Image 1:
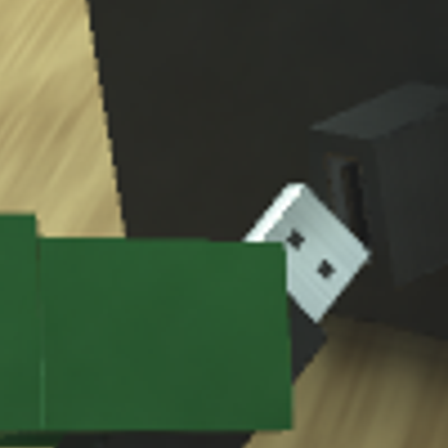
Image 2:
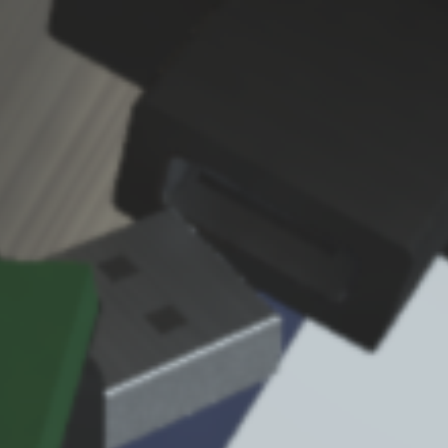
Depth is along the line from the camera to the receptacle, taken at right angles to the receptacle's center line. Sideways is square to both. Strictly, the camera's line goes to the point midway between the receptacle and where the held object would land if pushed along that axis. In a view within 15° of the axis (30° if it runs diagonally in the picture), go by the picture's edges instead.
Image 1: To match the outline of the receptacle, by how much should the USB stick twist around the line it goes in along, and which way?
Clockwise, 18°.
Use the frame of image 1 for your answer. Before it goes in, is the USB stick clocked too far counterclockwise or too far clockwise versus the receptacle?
counterclockwise
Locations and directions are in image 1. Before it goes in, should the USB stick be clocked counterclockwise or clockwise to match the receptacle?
clockwise
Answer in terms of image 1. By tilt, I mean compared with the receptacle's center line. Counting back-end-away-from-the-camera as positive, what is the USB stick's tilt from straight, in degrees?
15 degrees
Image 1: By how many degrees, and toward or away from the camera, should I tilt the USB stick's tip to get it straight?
15 degrees, away from the camera.
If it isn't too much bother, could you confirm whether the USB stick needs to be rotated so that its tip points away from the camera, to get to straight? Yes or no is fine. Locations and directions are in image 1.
Yes
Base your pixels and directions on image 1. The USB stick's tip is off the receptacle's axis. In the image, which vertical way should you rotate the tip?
Down
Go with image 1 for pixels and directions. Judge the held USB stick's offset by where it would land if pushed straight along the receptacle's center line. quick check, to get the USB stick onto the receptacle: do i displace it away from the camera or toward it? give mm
away from the camera, 0.9 mm
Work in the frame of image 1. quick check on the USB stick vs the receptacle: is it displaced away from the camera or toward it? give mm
toward the camera, 0.9 mm
